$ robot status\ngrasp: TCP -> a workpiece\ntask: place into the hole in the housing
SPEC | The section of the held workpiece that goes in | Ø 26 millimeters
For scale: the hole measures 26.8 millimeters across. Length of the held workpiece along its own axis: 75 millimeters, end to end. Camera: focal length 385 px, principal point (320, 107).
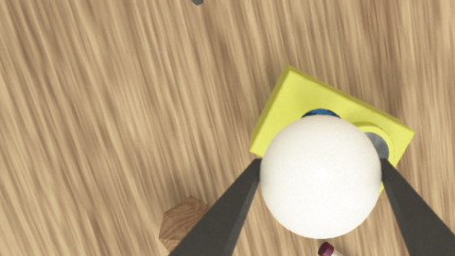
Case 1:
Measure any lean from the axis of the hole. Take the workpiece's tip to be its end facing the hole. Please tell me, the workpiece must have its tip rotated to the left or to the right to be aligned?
To the left.
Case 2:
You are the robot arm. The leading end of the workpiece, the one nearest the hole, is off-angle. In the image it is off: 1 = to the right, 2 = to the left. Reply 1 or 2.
1
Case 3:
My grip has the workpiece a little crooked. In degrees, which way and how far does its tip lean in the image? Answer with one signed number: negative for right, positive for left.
-8.4°
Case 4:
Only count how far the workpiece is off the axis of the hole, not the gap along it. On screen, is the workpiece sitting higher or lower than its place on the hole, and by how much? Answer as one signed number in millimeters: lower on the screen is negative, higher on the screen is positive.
+16.5 mm
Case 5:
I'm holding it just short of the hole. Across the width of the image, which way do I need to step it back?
To the right.
